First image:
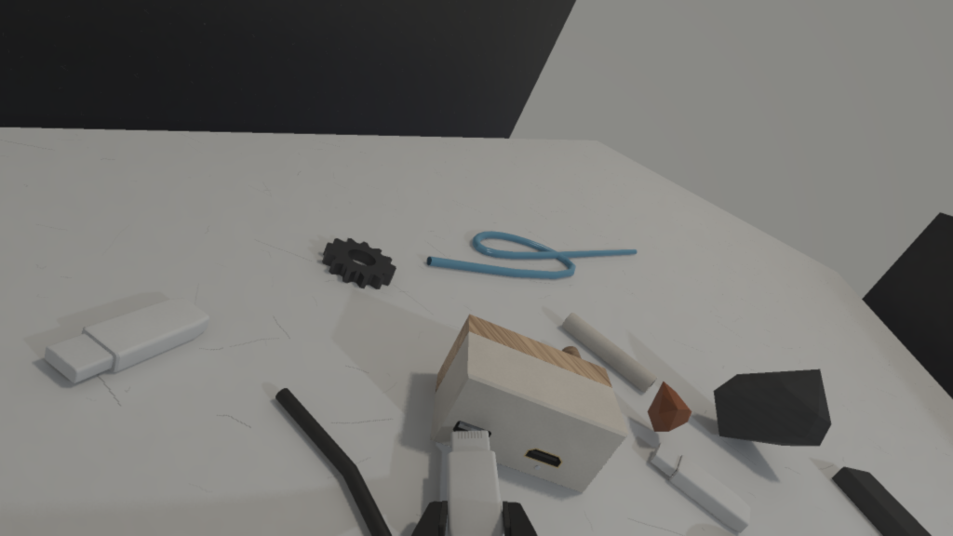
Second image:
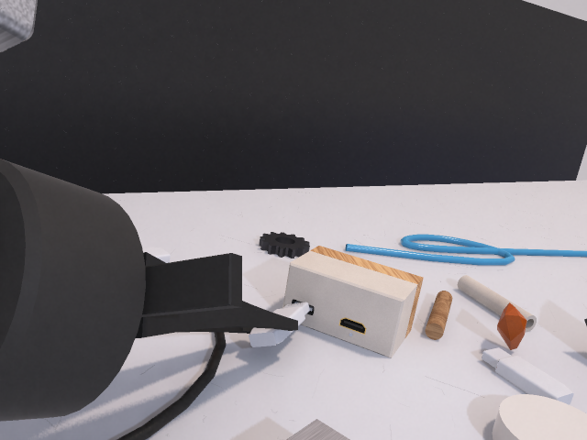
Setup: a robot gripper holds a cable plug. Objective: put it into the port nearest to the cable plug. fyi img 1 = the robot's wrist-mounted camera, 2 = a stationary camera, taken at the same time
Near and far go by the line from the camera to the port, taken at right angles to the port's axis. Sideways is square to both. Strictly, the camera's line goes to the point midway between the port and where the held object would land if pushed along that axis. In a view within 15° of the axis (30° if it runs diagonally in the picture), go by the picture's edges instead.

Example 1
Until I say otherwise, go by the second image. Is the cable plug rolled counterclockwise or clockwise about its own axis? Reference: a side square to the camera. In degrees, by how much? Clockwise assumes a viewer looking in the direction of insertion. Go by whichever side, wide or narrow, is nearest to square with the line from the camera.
clockwise, 31 degrees

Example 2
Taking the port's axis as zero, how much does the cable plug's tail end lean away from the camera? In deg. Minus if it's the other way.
-3

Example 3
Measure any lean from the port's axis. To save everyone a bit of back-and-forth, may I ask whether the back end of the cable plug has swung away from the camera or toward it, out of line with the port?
Toward

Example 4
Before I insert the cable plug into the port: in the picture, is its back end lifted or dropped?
Dropped

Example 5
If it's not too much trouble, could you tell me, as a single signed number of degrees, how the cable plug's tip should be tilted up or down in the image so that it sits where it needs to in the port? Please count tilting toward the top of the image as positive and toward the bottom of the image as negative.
-2°

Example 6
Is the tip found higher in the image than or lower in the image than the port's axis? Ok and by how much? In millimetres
higher, 1.3 mm

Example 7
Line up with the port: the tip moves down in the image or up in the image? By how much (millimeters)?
down, 1.3 mm

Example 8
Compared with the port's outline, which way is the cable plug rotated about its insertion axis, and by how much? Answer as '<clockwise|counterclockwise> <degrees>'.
counterclockwise 24

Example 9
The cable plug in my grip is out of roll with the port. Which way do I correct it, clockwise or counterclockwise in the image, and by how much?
Clockwise, by 24°.

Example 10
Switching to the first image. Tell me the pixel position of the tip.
[469, 436]

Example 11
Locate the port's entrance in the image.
[472, 431]

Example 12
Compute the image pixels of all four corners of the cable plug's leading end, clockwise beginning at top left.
[450, 431], [488, 429], [488, 441], [451, 442]

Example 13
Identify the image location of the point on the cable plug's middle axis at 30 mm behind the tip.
[473, 504]

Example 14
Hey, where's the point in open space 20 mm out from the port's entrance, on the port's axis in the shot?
[471, 473]

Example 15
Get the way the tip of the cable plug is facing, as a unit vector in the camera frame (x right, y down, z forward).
[-0.06, -0.44, 0.90]

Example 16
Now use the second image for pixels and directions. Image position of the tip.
[298, 307]

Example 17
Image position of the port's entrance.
[302, 307]

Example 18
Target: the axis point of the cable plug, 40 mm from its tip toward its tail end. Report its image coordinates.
[268, 334]

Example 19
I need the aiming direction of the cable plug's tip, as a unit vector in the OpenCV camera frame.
[0.38, -0.19, 0.90]

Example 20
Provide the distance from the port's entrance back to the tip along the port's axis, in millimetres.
3.5 mm

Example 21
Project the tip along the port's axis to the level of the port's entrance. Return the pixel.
[300, 305]

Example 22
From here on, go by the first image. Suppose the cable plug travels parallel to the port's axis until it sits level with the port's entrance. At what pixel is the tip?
[469, 429]

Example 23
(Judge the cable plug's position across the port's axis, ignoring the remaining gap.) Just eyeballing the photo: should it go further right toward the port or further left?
It should go further right.

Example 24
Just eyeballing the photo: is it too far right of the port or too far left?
It's too far left.
